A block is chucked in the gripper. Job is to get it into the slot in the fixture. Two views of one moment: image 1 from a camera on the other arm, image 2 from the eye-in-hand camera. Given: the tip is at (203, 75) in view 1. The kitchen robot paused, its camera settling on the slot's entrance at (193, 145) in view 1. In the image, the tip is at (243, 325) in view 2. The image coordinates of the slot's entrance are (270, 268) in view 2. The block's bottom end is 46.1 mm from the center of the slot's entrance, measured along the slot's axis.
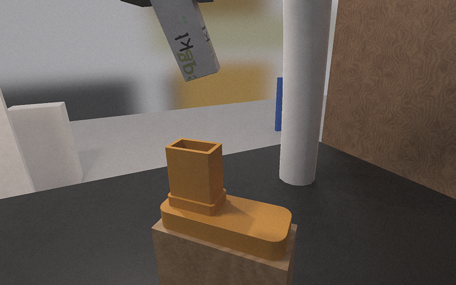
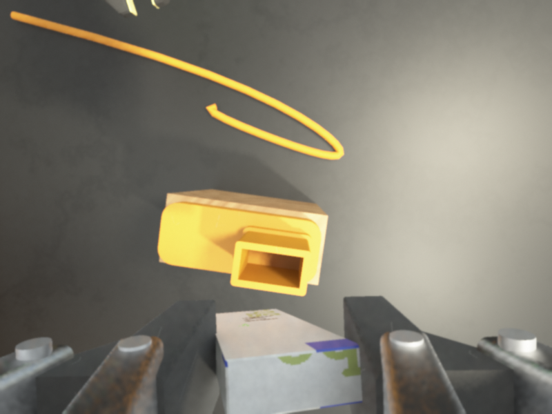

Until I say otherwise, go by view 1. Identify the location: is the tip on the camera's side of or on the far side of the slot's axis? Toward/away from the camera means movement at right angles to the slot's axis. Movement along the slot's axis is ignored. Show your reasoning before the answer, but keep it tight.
View 1: tip at (203, 75), slot at (193, 145)
View 2: tip at (243, 325), slot at (270, 268)
Let g be the gap along the axis, d the offset away from view 1's camera, and s the offset to the right in view 1
s ≈ 9.2 mm
In view 1 it looks 44.9 mm out along the axis: 0.93 g + 0.36 d - 0.01 s = 44.9
In view 2 it looks 20.6 mm out along the axis: 0.23 g + 0.76 d + 0.6 s = 20.6
Solving: g = 46.1 mm, d = 5.9 mm
So: Far side
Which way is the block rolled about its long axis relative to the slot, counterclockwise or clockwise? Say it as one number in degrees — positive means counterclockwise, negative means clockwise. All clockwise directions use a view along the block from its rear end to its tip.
10
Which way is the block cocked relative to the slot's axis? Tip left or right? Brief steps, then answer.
Tip at (203, 75)
30 mm back along its center line: (184, 27)
If it were straight, that would be at (200, 24)
The difference has a component of 16.4 px left
At about 1.68 px/mm, that's 16.4 / 1.68 = 9.8 mm
Its rear end leans asin(9.8 / 30) = 19° that way, so its tip points right
So: Right
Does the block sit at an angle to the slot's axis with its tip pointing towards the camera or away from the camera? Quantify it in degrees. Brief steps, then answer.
If it were straight, the block would be seen about 85° from end-on
It's seen about 78° from end-on
Its rear end leans 85 - 78 = 7° towards the camera, so its tip points away from the camera
So: Away, 7 degrees
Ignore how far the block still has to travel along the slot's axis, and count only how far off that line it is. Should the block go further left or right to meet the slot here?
left
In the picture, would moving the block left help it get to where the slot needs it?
Yes
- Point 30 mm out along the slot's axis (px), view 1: (190, 102)
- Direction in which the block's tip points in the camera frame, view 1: [0.33, 0.82, 0.46]
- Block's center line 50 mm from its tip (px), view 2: (272, 355)
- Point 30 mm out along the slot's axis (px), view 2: (265, 286)
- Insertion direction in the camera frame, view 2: [0.04, -0.05, 1.00]
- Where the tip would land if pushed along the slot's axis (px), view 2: (256, 287)
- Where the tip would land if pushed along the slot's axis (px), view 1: (206, 141)
